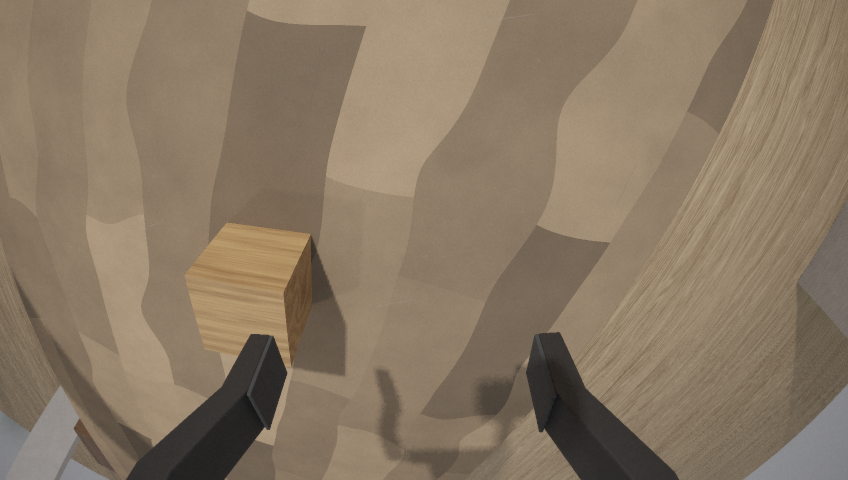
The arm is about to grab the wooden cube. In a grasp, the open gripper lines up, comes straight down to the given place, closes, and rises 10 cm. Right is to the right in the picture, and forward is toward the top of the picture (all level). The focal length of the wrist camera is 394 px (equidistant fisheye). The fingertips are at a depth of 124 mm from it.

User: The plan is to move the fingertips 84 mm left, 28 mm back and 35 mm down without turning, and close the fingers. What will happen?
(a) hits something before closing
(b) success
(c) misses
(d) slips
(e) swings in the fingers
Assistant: c

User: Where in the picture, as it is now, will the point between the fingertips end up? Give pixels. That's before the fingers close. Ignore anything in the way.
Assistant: [233, 333]

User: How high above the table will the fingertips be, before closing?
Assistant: 57 mm
